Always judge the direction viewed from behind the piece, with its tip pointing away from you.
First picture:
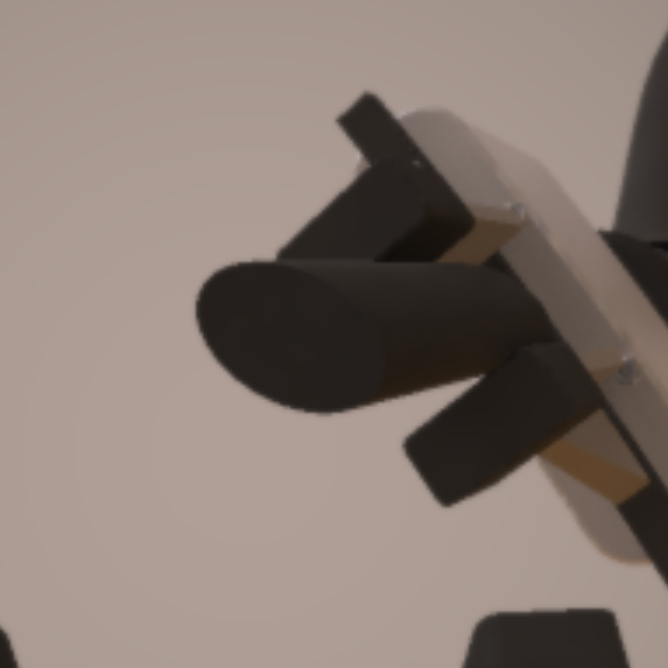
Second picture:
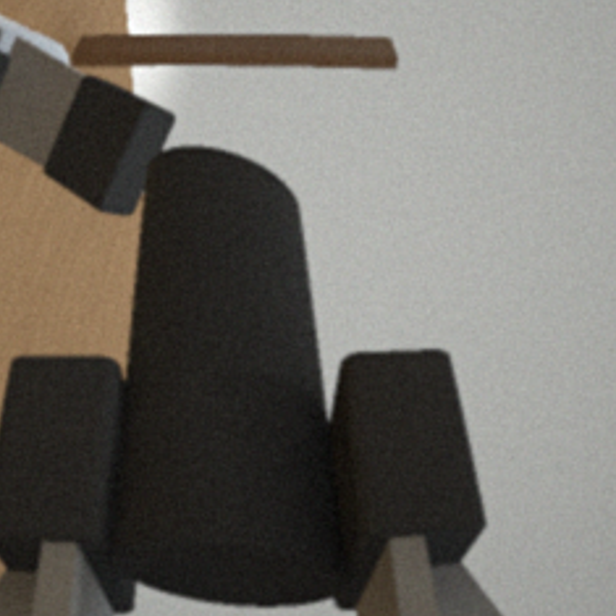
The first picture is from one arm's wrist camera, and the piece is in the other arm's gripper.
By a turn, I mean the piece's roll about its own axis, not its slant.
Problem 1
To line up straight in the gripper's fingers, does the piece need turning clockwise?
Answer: No
